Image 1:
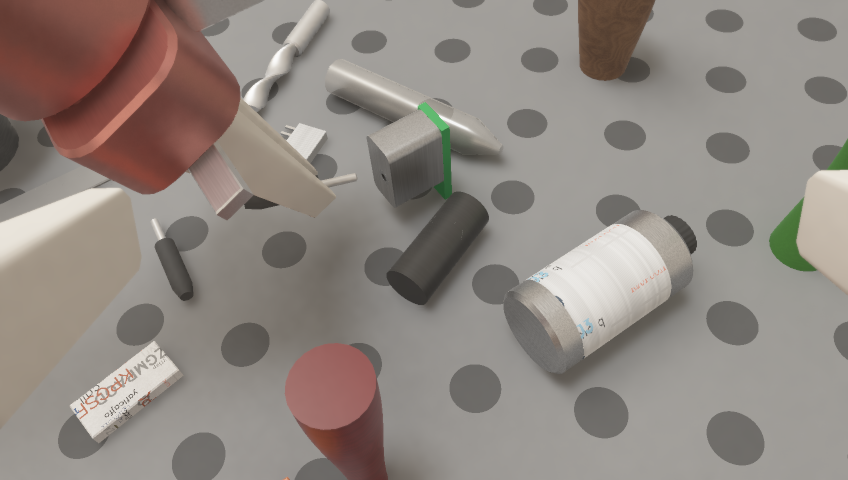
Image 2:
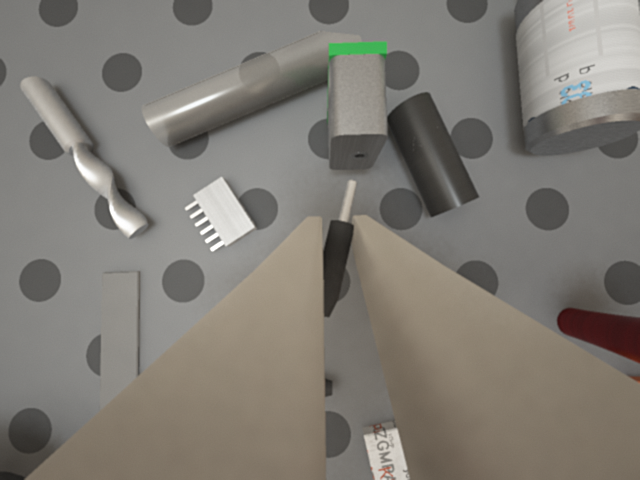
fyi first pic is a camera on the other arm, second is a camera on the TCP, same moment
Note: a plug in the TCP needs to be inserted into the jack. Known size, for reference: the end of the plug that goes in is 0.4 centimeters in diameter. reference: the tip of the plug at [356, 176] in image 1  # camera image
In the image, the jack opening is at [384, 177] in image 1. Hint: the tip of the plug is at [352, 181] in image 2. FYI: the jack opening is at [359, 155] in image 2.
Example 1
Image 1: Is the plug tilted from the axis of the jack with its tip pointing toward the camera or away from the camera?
toward
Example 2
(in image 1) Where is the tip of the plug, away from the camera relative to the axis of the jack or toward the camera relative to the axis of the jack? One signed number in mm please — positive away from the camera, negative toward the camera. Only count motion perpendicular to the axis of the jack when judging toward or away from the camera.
-1.8
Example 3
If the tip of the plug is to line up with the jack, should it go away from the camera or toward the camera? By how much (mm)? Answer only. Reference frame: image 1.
away, 1.8 mm
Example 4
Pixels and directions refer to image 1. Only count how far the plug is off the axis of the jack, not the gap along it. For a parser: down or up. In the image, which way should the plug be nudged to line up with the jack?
down
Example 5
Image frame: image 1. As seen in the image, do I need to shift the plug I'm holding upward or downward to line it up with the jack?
downward
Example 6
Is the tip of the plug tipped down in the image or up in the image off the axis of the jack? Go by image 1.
down
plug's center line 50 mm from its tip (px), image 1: [251, 200]
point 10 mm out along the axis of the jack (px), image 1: [366, 186]
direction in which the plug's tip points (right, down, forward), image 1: [0.95, -0.24, 0.22]
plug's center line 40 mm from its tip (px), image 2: [329, 279]
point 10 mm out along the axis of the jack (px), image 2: [360, 179]
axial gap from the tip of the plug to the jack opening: 12.3 mm
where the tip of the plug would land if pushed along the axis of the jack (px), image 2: [351, 151]
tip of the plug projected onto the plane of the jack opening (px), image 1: [378, 165]
